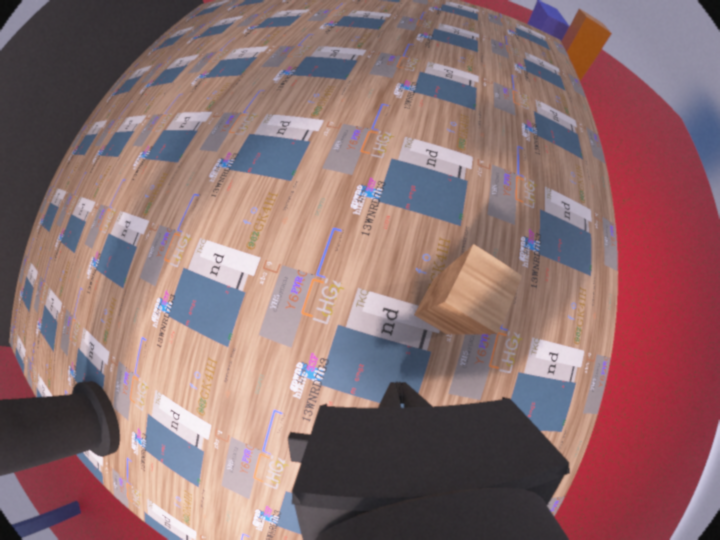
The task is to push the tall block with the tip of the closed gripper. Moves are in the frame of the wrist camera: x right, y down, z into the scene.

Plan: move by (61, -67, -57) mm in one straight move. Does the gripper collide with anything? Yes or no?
Yes
